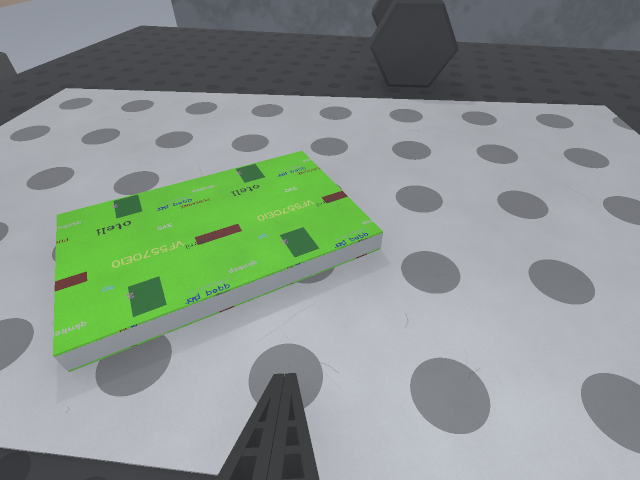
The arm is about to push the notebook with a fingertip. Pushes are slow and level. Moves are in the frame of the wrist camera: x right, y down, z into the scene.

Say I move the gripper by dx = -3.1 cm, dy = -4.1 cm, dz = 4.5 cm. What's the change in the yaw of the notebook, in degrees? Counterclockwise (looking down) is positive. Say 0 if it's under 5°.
0

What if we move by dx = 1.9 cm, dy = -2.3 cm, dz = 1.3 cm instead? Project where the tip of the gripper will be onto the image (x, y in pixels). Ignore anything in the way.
(340, 310)
